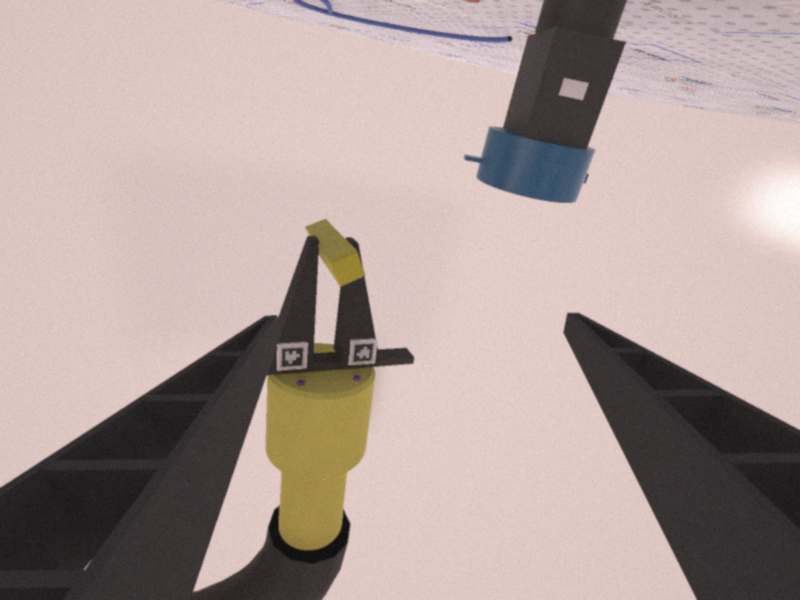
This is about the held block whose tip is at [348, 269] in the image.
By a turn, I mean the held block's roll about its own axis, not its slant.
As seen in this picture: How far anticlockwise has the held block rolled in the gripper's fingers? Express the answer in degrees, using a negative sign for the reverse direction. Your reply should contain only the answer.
25
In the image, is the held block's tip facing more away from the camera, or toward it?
toward
